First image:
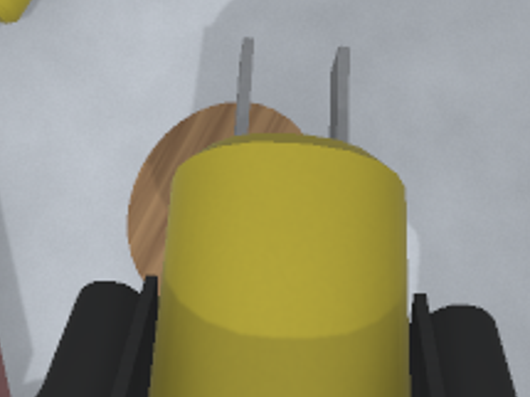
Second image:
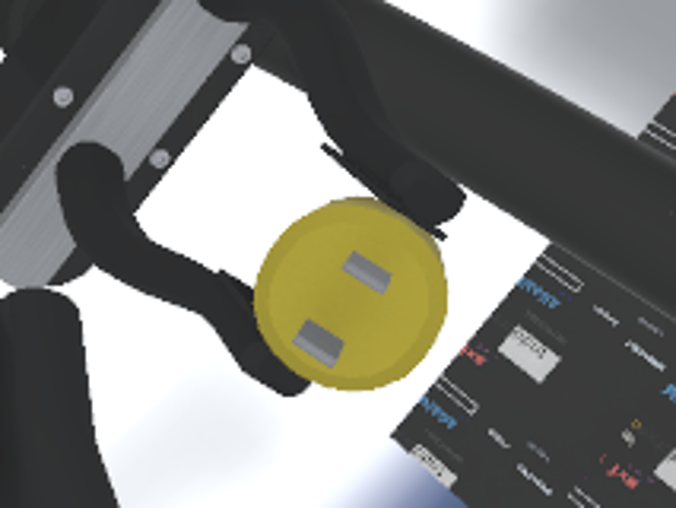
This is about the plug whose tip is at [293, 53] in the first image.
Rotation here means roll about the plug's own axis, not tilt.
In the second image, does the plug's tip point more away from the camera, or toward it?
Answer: toward
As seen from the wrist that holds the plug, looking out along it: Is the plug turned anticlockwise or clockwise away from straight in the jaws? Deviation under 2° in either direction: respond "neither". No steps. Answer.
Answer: clockwise
